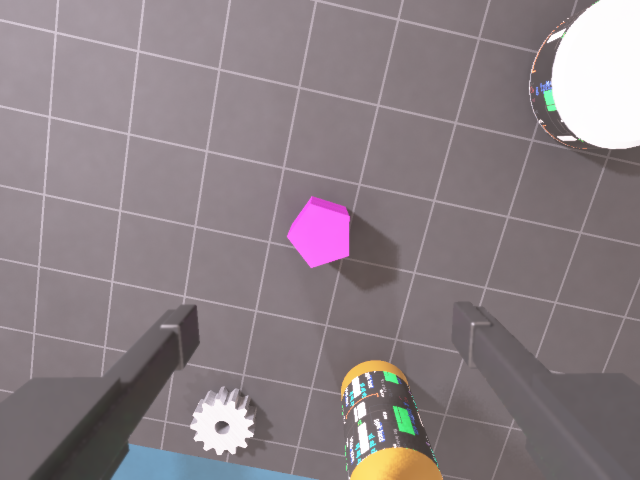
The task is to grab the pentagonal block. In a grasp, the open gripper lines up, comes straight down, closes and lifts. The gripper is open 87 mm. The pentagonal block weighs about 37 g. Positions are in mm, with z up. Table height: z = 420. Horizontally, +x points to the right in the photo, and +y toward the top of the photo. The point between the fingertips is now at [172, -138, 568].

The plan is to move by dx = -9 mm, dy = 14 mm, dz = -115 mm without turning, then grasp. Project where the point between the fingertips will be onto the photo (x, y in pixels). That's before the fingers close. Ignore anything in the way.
[309, 225]

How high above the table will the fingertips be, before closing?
33 mm

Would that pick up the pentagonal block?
Yes
